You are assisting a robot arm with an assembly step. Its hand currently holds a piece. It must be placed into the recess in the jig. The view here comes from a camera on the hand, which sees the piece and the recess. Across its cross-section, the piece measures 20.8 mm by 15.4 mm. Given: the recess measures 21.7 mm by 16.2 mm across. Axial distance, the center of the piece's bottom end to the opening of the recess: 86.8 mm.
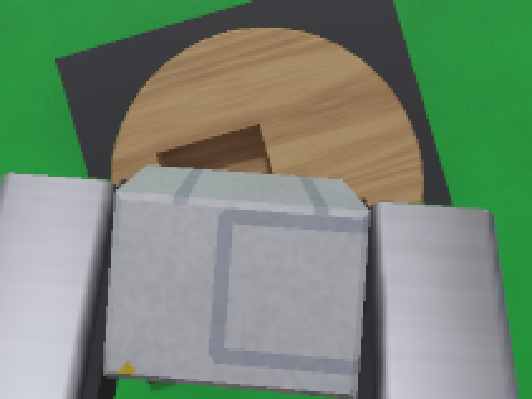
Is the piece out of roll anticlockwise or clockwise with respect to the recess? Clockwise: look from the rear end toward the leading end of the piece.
clockwise
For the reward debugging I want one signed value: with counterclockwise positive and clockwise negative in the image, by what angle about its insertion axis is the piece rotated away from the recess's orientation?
-20°
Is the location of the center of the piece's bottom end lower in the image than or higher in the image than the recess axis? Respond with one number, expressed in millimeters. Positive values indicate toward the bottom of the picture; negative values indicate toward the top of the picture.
-2.6
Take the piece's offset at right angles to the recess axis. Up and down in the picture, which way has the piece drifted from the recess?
Up
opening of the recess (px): (218, 177)
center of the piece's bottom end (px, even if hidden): (239, 243)
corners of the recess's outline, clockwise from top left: (155, 153), (259, 123), (281, 201), (178, 230)
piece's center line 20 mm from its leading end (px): (235, 284)
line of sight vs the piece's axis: 10 degrees
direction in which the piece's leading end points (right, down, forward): [0.07, 0.00, 1.00]
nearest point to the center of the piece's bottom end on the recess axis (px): (190, 266)
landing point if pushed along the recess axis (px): (244, 164)
